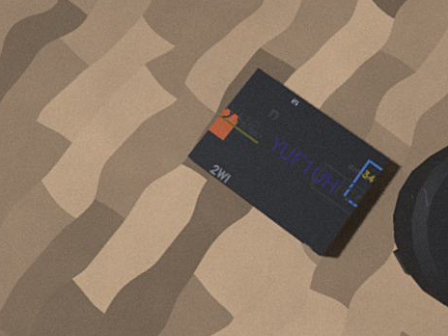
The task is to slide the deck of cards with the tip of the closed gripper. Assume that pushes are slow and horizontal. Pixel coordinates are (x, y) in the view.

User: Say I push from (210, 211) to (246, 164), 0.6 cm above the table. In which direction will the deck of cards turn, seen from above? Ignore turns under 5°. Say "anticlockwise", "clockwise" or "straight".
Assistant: clockwise
